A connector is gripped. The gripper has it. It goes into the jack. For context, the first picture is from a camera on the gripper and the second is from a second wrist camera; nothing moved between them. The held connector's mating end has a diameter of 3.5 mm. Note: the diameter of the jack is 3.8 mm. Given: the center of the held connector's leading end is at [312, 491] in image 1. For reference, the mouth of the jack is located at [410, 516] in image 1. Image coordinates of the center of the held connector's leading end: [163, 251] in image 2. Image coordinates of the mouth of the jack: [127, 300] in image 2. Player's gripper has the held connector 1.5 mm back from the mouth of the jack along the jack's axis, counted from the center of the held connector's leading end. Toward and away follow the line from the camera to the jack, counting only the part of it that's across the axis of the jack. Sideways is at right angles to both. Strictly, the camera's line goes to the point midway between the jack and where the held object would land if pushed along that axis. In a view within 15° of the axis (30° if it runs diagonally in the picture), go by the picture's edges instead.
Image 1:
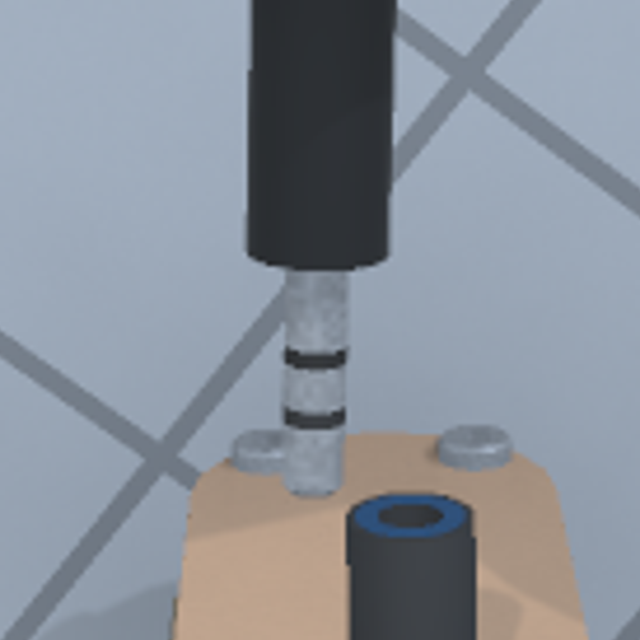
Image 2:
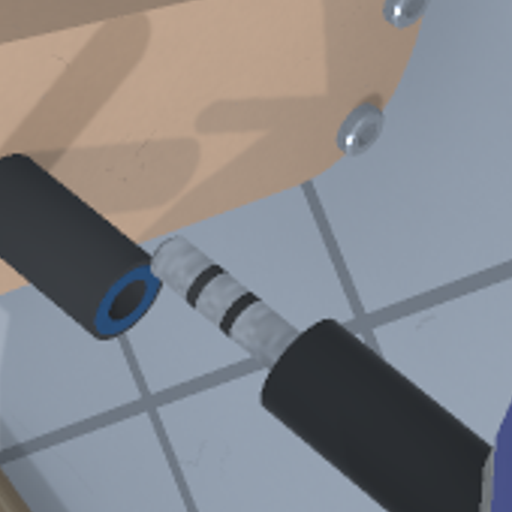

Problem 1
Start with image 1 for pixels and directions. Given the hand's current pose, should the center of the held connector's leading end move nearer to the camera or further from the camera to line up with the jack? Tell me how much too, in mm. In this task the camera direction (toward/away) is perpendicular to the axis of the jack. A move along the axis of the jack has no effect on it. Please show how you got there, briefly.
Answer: Image 1: leading end at [312, 491], jack at [410, 516]
Image 2: leading end at [163, 251], jack at [127, 300]
Let g be the gap along the axis, d the offset away from image 1's camera, and s the offset to the right in image 1
s ≈ -5.5 mm
In image 1 it looks 1.5 mm out along the axis: 0.92 g + 0.38 d + 0.01 s = 1.5
In image 2 it looks -4.4 mm across the axis (down is positive): -0.67 d + 0.75 s = -4.4
Solving: g = 1.5 mm, d = 0.4 mm
So: 0.4 mm nearer
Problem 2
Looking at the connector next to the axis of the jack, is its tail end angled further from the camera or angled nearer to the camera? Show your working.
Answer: If it were straight, the connector would be seen about 68° from end-on
It's seen about 70° from end-on
Its tail end leans 70 - 68 = 2° further from the camera, so its leading end points nearer to the camera
So: further
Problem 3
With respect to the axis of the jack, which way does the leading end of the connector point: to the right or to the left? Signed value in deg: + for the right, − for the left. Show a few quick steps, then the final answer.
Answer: Leading end at [312, 491]
20 mm back along its center line: [320, 146]
If it were straight, that would be at [303, 149]
The difference has a component of 16.0 px to the right
At about 18.25 px/mm, that's 16.0 / 18.25 = 0.9 mm
Its tail end leans asin(0.9 / 20) = 3° that way, so its leading end points to the left
So: -3
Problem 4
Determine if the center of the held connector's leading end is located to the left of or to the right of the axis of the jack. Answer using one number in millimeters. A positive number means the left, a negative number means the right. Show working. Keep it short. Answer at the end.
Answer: Leading end at [312, 491], jack at [410, 516]
Gap along the axis ≈ 1.5 mm
Pushed straight in, it lands at [312, 515]
Its miss has a component of 97.5 px to the left
Scale that way ≈ 17.66 px/mm
Offset = 97.5 / 17.66 = 5.5 mm
So: 5.5
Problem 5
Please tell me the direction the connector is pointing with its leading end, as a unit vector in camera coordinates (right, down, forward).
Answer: [-0.02, 0.97, 0.24]
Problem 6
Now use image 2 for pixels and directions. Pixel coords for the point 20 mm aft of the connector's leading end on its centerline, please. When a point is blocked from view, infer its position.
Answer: [361, 414]
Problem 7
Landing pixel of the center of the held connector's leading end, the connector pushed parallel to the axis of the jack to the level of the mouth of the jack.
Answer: [150, 240]
